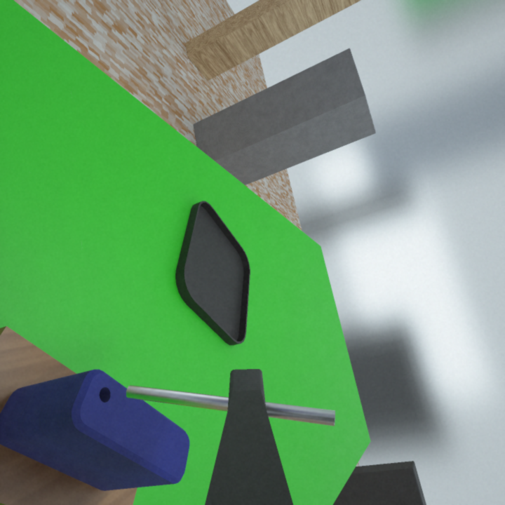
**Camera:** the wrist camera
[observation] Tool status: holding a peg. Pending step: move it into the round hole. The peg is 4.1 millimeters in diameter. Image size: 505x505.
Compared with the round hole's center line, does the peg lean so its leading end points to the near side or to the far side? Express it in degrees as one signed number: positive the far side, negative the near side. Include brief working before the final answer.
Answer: If it were straight, the peg would be seen about 48° from end-on
It's seen about 59° from end-on
Its rear end leans 59 - 48 = 11° to the far side, so its leading end points to the near side
Answer: -11

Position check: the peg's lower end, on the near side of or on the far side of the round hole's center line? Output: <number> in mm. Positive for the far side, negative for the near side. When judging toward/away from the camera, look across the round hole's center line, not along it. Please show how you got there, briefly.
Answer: Leading end at (129, 391), round hole at (105, 394)
Gap along the axis ≈ 18.7 mm
Pushed straight in, it lands at (87, 400)
Its miss has a component of 18.3 px to the near side
Scale that way ≈ 2.26 px/mm
Offset = 18.3 / 2.26 = 8.1 mm
Answer: -8.1

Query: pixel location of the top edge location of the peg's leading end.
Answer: (130, 384)

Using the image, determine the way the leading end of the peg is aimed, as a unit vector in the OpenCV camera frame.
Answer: [-0.97, -0.03, 0.25]

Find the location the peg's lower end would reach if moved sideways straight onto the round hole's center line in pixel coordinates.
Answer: (145, 386)
